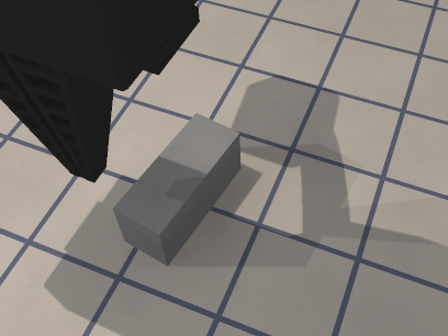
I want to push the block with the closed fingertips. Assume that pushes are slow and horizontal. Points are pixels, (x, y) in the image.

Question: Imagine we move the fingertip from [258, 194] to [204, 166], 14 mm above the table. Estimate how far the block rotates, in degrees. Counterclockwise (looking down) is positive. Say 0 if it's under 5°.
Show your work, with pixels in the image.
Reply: In the image, it goes mostly left.
The center of mass is at [182, 186].
The push's line passes above the center of mass.
Pushing left, above the center of mass, turns it counterclockwise.
Answer: 29
